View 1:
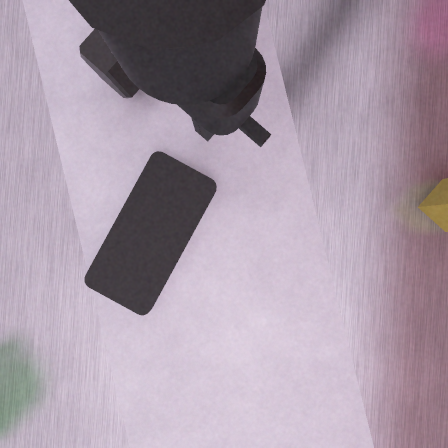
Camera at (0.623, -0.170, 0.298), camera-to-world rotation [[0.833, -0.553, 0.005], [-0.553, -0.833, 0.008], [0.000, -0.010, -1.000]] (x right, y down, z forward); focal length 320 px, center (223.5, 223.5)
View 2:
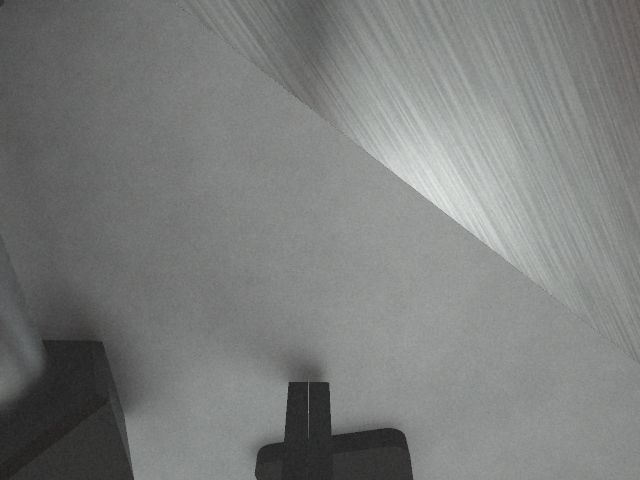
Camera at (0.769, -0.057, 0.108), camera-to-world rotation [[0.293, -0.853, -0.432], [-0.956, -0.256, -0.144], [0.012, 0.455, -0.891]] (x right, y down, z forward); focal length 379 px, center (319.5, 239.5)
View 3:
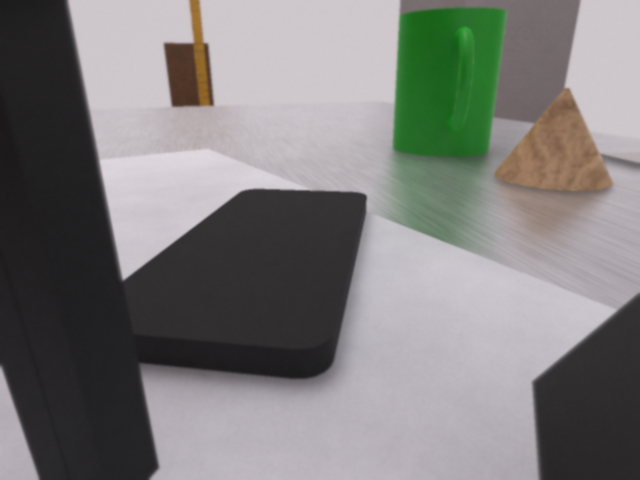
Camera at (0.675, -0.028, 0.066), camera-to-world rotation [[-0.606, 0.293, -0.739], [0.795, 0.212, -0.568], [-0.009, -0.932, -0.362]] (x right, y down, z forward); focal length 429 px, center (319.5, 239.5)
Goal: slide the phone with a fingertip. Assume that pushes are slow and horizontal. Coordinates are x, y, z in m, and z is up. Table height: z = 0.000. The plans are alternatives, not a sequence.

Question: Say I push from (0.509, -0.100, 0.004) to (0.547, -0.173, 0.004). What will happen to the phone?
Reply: It slides, and turns counterclockwise by about 40° (seen from above).

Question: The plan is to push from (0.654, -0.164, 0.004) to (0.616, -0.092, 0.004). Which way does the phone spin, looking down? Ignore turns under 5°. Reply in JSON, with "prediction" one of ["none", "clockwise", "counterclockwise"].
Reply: {"prediction": "counterclockwise"}

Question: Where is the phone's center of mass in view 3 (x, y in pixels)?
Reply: (269, 245)
